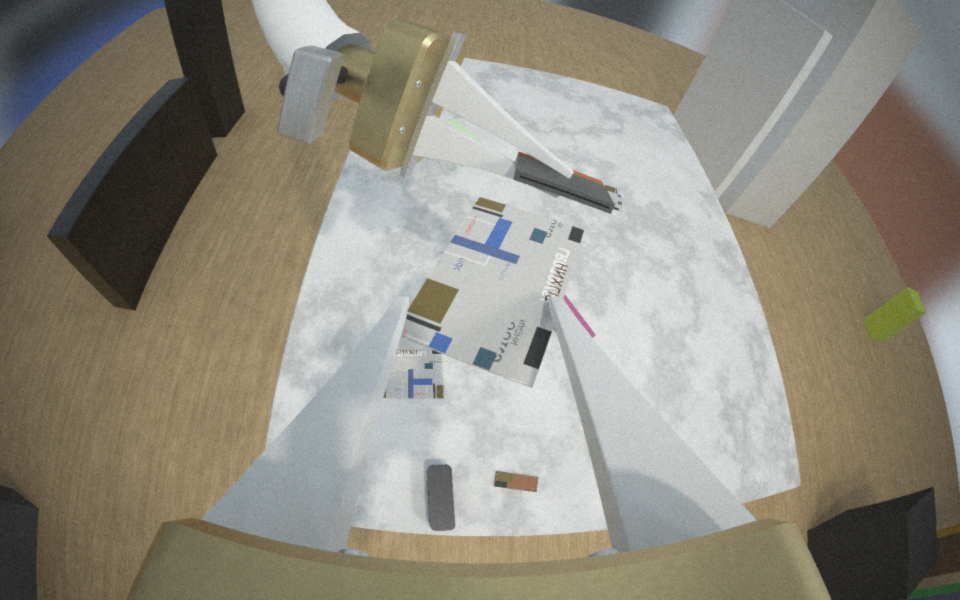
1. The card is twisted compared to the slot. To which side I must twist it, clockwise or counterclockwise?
Clockwise

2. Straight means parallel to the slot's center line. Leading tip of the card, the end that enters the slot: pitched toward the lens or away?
Toward the lens

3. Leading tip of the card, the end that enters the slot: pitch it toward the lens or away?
Away

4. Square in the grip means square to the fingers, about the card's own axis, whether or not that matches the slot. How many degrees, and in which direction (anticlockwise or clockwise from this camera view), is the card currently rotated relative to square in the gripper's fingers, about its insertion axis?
3°, clockwise

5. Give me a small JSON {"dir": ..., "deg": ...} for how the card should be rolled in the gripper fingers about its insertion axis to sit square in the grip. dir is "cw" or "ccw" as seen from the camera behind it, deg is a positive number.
{"dir": "ccw", "deg": 3}

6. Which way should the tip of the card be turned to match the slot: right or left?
Left

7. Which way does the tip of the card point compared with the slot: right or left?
Right

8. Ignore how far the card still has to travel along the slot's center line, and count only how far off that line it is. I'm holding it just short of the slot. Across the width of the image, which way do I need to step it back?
To the right.

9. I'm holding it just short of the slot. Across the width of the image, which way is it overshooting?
To the left.
